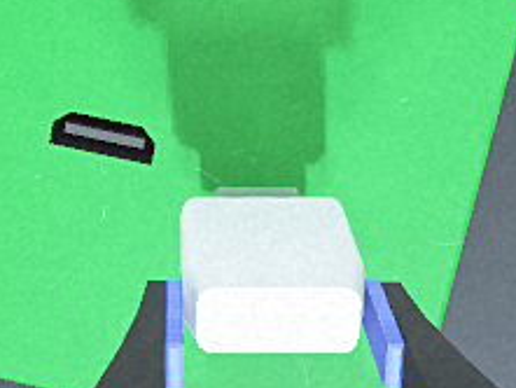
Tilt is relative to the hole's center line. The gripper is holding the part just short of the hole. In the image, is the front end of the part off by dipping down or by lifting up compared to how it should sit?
up
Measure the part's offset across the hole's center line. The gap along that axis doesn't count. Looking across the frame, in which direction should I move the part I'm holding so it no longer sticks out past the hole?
To the left.
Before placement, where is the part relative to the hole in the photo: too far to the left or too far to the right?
It's too far to the right.
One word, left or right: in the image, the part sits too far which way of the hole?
right
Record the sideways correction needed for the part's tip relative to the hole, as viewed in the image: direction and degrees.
Right, 6.3°
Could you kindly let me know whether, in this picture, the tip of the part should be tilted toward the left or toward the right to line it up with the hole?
The tip should be tilted toward the right.
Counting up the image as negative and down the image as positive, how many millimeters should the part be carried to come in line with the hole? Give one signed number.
-8.0 mm
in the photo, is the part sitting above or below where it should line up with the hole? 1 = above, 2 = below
2
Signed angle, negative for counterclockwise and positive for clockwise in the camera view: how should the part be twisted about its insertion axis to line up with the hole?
10.4°
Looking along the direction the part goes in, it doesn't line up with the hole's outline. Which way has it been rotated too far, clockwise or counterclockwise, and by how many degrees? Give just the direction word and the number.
counterclockwise 10.4
